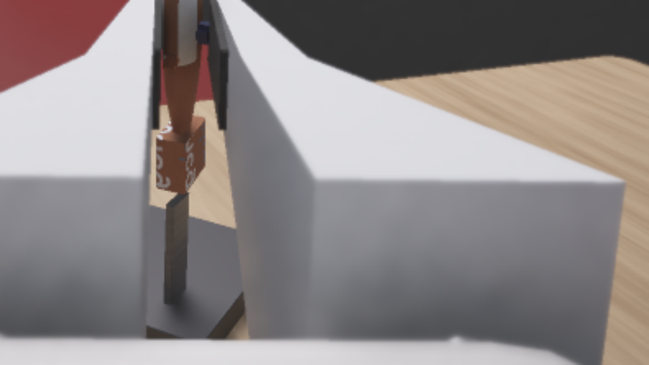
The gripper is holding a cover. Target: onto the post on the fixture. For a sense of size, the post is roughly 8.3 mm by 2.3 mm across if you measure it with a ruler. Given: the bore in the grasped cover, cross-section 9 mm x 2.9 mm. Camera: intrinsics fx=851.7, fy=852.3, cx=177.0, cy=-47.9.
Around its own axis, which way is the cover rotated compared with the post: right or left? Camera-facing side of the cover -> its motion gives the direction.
Right
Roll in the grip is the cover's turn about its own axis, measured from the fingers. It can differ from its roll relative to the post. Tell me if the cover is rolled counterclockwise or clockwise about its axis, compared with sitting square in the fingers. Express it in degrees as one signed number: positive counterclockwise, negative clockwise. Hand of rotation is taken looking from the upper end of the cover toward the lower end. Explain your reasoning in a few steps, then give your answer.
Across its lower end, its midline runs from x=166, y=174 to x=195, y=181
Square in the fingers, that would run from x=165, y=177 to x=196, y=177
So it's rolled about 23° clockwise
Answer: -23
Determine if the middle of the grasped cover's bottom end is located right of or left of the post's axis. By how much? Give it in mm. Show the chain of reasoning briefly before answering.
Lower end at x=181, y=177, post at x=177, y=198
Gap along the axis ≈ 4.4 mm
Pushed straight on, it lands at x=180, y=195
Its miss has a component of 2.7 px right
Scale that way ≈ 4.38 px/mm
Offset = 2.7 / 4.38 = 0.6 mm
Answer: Right, 0.6 mm
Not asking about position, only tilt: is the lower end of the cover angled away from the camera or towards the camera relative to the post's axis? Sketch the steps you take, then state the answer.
Lower end at x=181, y=177
30 mm back along its center line: x=182, y=55
If it were straight, that would be at x=185, y=51
The difference has a component of 3.8 px towards the camera
At about 1.42 px/mm, that's 3.8 / 1.42 = 2.7 mm
Its upper end leans asin(2.7 / 30) = 5° that way, so its lower end points away from the camera
Answer: Away
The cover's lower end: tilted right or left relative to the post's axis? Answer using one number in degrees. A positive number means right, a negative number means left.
1
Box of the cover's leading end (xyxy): [155, 161, 205, 195]
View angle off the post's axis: 63°
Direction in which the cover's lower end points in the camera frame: [0.00, 0.96, 0.28]
